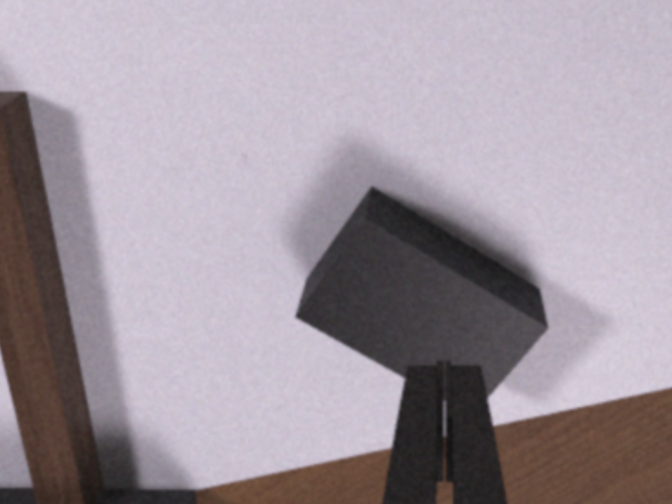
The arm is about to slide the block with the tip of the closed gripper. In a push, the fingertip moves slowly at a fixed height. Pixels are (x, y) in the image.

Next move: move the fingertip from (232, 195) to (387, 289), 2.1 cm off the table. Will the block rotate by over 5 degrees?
No
